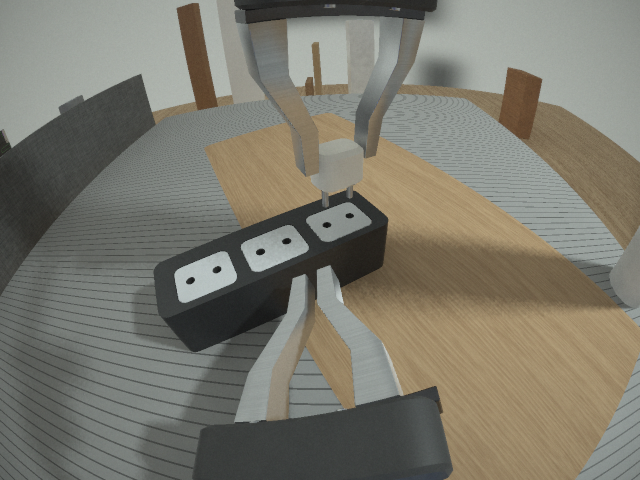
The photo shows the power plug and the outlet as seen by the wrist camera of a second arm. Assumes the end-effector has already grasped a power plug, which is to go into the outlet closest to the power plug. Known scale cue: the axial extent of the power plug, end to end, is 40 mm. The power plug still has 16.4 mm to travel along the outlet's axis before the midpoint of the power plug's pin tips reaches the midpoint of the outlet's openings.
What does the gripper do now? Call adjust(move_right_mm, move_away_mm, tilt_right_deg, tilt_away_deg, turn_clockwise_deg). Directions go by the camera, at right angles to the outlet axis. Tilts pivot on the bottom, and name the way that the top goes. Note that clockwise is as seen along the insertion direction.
adjust(-0.1, 0.2, 0, 0, 0)
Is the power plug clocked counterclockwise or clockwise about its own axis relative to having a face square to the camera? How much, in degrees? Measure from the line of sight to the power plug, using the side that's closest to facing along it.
Counterclockwise, 30°
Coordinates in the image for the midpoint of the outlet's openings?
[338, 220]
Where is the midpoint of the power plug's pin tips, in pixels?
[337, 201]
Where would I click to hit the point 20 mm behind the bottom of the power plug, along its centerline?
[336, 175]
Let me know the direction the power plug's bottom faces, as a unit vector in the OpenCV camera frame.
[0.07, 0.74, 0.67]
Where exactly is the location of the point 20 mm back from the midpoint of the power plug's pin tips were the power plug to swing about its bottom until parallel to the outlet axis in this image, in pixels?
[336, 175]
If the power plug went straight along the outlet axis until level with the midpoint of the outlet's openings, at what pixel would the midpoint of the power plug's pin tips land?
[338, 220]
